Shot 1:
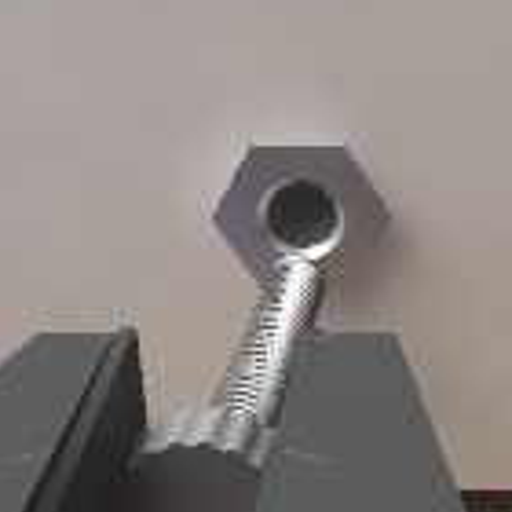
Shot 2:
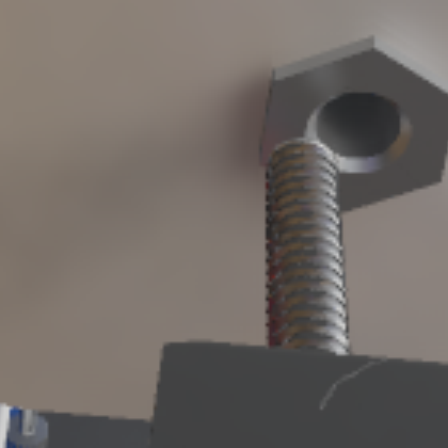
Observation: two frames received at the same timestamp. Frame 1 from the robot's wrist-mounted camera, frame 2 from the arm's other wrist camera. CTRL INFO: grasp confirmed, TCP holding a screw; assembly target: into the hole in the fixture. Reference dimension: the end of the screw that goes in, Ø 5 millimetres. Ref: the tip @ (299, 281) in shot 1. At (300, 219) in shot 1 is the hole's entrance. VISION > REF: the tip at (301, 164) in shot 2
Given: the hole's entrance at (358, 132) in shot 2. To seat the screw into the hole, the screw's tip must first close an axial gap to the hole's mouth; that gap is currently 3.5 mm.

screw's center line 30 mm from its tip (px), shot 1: (223, 465)
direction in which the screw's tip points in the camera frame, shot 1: [0.05, -0.47, 0.88]
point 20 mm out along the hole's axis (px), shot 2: (374, 381)
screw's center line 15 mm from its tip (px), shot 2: (308, 343)
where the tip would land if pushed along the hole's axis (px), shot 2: (301, 127)
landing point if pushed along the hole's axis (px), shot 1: (304, 263)
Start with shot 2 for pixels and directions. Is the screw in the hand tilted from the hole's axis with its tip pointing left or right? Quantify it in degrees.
left, 1 degree
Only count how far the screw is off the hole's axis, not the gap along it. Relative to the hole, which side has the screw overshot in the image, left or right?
Left
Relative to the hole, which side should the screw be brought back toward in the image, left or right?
Right
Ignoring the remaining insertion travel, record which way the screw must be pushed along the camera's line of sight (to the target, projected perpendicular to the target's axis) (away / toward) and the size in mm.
Away, 0.7 mm
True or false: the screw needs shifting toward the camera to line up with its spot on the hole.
False
